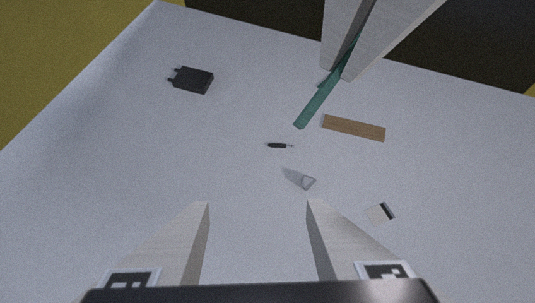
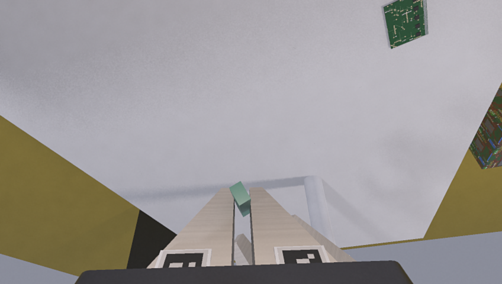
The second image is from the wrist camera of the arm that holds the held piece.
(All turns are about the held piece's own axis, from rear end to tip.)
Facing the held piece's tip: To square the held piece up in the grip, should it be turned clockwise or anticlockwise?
Anticlockwise
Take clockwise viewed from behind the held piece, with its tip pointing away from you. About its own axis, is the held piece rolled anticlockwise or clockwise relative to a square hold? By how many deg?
29 degrees anticlockwise
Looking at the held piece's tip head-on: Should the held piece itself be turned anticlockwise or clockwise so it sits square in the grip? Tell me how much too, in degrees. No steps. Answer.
29 degrees anticlockwise
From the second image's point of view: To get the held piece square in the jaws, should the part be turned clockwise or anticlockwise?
Clockwise
